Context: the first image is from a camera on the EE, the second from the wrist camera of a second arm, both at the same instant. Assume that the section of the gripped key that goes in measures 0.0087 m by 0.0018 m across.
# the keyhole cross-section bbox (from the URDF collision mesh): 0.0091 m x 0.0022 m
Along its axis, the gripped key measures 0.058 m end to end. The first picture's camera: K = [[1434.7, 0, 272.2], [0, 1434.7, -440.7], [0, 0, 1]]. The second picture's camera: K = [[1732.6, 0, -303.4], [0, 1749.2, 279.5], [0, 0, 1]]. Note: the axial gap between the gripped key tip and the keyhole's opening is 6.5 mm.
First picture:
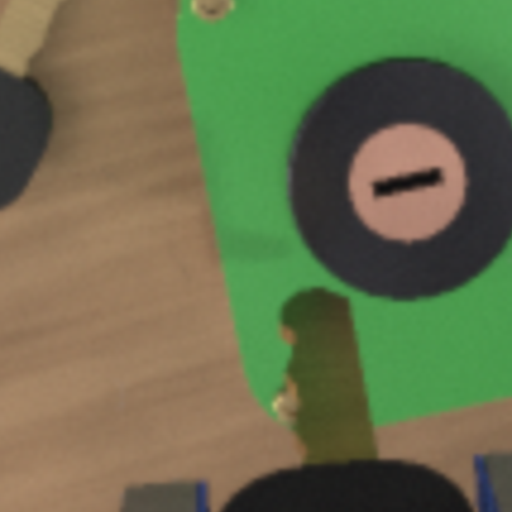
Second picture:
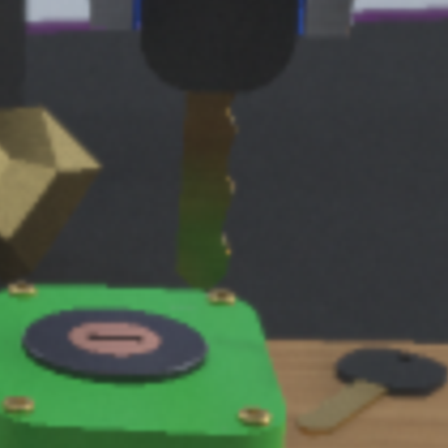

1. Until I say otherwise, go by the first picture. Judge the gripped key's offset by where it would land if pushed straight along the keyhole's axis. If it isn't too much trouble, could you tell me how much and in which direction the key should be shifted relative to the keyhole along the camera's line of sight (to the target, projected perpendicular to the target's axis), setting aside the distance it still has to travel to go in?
8.2 mm toward the camera
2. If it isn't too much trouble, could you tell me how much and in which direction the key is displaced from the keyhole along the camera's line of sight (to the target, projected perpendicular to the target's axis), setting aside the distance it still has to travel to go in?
8.2 mm away from the camera
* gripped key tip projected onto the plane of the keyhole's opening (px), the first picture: (308, 269)
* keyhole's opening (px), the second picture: (114, 338)
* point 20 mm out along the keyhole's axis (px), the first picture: (429, 259)
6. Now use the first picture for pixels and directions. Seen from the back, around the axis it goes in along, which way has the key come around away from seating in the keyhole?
Clockwise
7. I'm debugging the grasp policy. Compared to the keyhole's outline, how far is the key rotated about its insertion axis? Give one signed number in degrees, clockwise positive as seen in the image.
7°
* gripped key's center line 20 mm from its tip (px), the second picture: (208, 173)
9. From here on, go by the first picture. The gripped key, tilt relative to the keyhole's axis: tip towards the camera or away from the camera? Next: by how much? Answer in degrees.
1° towards
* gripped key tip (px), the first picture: (311, 295)
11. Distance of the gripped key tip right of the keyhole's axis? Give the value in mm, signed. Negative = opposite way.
-14.3
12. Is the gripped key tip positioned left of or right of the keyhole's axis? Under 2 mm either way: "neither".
left
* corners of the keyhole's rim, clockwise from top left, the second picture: (86, 334), (141, 337), (142, 341), (86, 339)
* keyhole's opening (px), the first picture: (407, 182)
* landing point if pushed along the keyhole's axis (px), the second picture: (199, 324)
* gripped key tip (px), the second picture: (201, 288)
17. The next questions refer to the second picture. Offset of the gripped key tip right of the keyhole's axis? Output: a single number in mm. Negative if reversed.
13.7
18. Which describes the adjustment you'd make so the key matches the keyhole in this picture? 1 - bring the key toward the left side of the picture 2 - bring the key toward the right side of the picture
1
